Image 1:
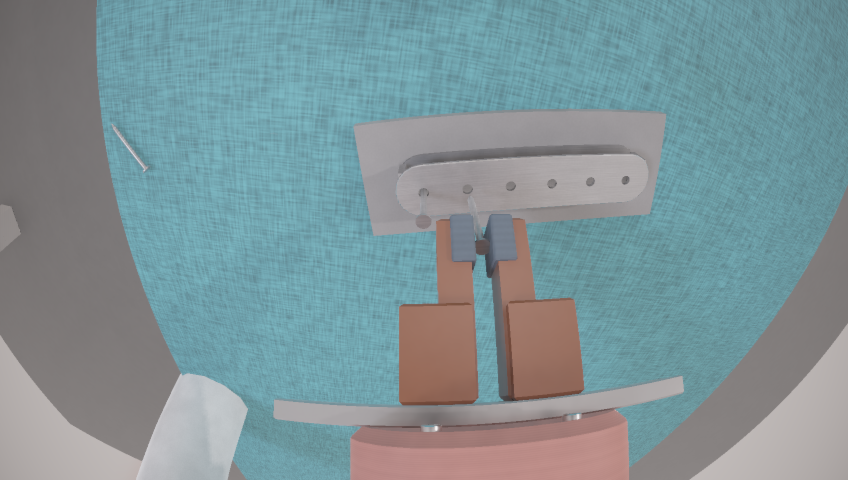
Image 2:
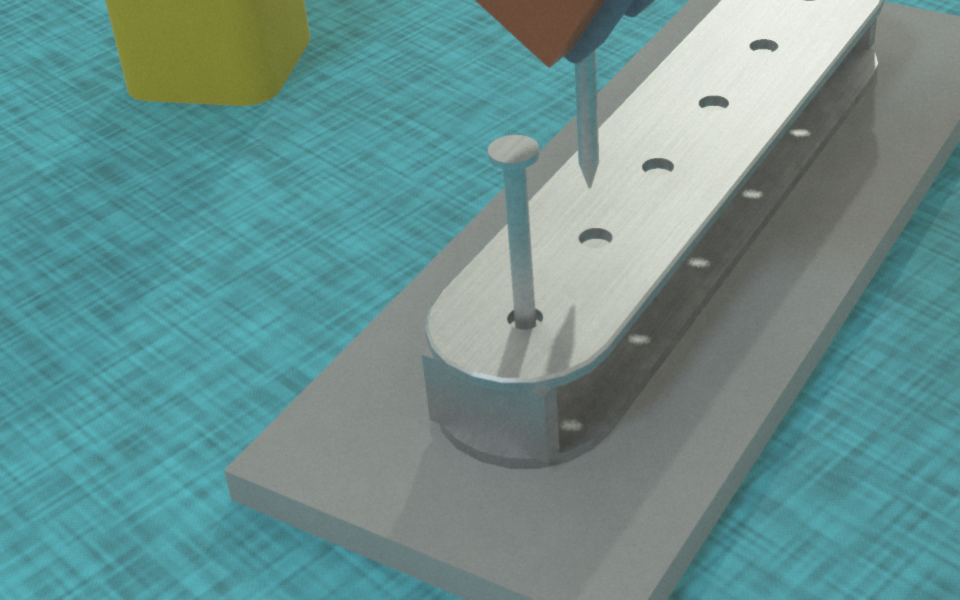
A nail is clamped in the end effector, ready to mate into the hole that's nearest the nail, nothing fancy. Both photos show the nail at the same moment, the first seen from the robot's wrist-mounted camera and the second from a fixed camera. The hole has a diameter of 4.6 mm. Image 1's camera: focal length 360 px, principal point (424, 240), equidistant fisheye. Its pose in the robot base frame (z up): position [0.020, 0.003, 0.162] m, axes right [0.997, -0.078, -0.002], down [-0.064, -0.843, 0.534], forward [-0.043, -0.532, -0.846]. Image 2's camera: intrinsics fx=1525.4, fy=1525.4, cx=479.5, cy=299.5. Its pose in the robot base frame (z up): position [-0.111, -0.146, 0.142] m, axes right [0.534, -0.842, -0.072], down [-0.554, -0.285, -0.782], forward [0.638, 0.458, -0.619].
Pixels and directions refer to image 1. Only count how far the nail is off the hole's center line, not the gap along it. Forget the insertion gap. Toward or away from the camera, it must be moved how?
Away from the camera
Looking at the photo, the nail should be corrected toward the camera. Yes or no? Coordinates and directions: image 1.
No
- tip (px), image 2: (589, 187)
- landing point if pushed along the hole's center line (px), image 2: (591, 236)
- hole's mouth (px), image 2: (595, 237)
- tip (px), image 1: (469, 195)
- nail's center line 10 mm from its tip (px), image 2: (587, 123)
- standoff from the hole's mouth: 7.9 mm
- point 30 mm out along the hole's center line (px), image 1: (476, 223)
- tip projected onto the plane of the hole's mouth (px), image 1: (467, 187)
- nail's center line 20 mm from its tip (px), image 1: (475, 219)
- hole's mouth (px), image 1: (467, 189)
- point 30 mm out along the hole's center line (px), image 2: (589, 40)
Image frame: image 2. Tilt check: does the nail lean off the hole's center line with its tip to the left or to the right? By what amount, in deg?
0 degrees
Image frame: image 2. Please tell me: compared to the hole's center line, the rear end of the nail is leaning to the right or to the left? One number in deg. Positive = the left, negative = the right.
0
